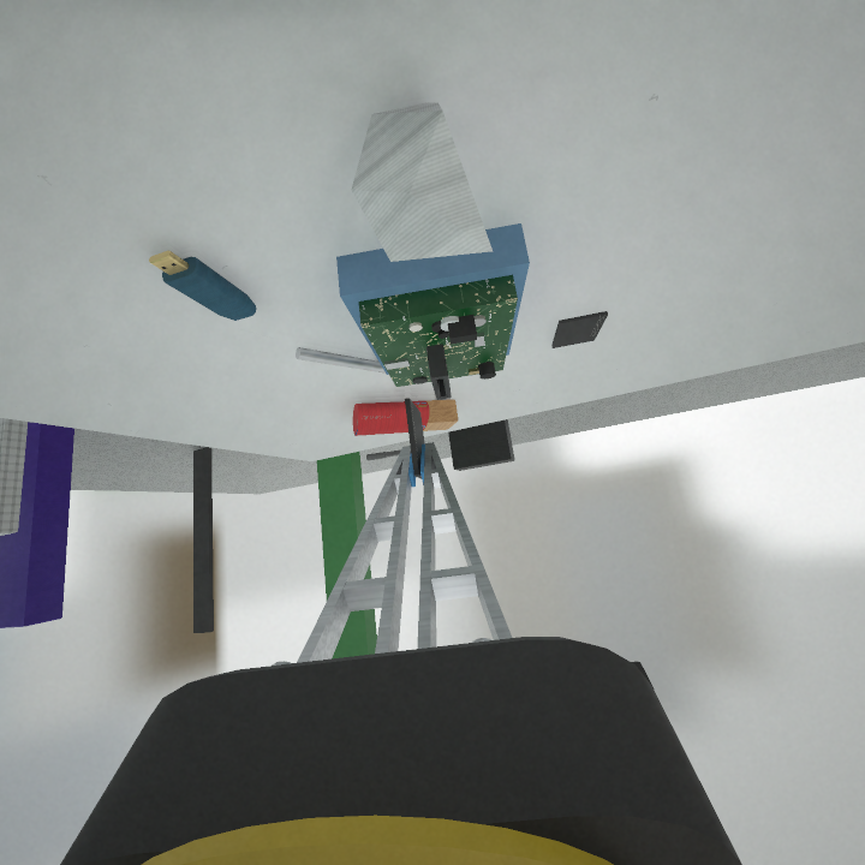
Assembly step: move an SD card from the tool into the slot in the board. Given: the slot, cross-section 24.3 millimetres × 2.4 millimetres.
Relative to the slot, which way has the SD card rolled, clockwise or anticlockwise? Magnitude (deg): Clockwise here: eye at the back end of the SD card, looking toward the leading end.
Anticlockwise, 4°

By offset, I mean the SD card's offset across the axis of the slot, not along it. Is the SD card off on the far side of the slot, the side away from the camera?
Yes

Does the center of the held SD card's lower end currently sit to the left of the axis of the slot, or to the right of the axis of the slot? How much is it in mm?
Left, 13.3 mm
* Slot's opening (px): [442, 389]
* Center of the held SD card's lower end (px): [413, 405]
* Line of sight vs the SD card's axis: 73°
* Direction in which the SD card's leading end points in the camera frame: [-0.13, -0.97, 0.22]
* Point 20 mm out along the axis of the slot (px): [448, 435]
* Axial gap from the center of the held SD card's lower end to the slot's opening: 3.5 mm
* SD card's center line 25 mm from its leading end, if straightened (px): [420, 461]
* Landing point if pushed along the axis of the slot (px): [412, 398]
